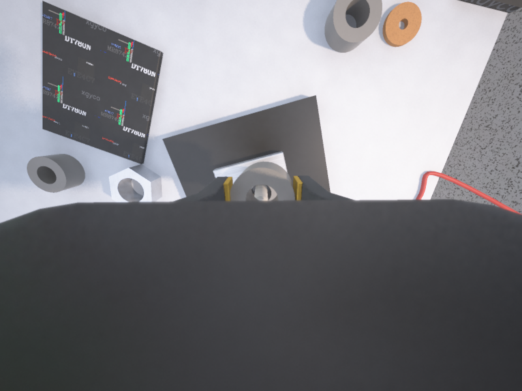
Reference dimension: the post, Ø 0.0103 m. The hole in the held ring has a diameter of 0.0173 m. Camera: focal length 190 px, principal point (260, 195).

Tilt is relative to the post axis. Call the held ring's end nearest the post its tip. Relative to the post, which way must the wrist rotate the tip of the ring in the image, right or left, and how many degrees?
Left, 5 degrees
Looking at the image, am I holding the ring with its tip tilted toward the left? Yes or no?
No
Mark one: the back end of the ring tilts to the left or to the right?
left
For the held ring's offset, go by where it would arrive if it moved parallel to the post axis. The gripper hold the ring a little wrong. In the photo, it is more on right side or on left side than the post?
Right side
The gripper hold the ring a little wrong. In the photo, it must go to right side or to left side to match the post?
Left side
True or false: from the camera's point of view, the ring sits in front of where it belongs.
True
